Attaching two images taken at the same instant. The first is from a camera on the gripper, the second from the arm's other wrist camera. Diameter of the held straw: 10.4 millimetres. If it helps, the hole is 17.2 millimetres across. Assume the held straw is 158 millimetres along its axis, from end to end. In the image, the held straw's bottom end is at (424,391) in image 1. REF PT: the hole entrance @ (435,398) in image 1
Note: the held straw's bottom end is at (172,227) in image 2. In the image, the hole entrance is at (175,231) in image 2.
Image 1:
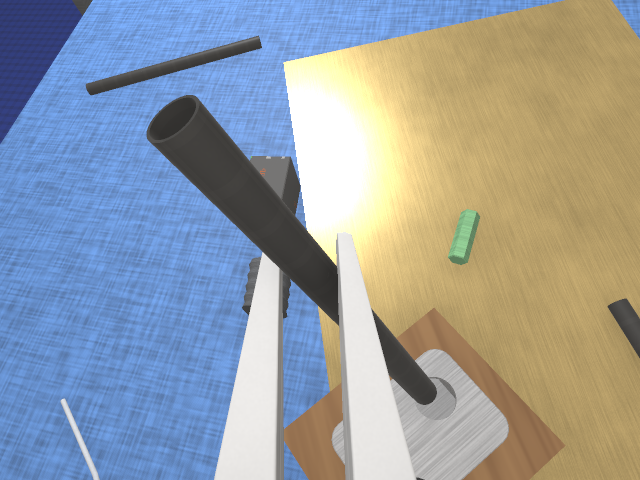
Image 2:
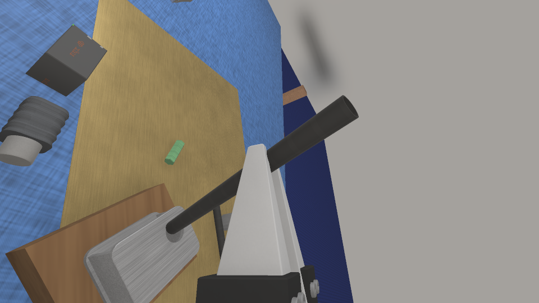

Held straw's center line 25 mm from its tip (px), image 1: (407,373)
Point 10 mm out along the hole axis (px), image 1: (436,394)
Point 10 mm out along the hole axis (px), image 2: (184,229)
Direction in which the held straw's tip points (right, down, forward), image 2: [-0.67, 0.48, 0.56]
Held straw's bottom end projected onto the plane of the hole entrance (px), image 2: (171,227)
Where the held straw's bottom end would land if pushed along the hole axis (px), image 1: (424,392)
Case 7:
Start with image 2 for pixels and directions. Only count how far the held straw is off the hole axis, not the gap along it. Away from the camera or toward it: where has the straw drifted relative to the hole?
Toward it
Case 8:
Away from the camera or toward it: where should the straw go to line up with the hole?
Away from it
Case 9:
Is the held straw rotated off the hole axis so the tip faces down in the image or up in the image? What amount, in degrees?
11° down
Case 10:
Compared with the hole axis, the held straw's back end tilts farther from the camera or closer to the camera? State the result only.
Closer
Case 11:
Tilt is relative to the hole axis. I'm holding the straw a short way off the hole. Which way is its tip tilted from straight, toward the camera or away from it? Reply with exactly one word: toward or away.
away
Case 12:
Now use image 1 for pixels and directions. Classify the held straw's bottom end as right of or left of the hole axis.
Left
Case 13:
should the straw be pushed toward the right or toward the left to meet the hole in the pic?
toward the right
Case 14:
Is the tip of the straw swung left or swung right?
It's swung right.
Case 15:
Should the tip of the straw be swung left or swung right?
It should be swung left.
